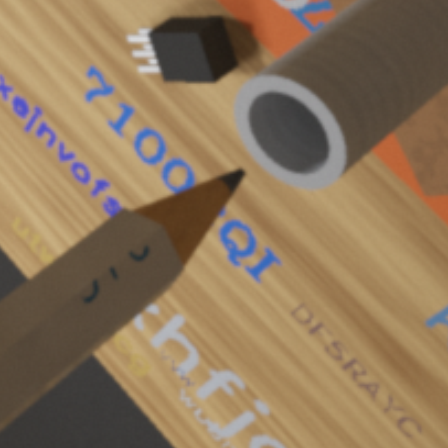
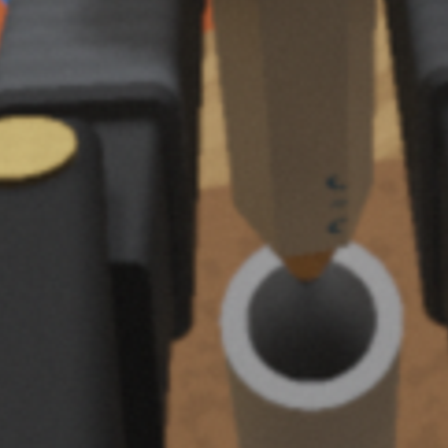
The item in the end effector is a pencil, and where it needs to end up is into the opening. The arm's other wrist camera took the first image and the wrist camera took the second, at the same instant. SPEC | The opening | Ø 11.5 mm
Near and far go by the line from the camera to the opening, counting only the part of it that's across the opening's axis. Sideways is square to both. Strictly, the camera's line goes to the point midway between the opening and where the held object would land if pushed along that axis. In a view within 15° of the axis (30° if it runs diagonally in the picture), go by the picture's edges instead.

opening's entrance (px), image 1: (287, 133)
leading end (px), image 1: (242, 171)
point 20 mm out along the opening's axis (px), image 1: (184, 215)
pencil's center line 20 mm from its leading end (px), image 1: (132, 259)
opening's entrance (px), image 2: (311, 319)
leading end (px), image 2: (307, 280)
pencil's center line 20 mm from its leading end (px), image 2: (303, 183)
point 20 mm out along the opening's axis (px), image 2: (307, 229)
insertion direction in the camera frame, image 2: [-0.01, 0.55, 0.84]
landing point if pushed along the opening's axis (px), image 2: (309, 320)
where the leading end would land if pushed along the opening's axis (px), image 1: (289, 134)

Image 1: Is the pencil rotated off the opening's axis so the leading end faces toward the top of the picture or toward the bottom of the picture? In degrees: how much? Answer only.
0°

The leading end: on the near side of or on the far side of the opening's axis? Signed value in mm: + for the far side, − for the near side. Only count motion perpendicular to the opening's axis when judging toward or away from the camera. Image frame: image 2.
0
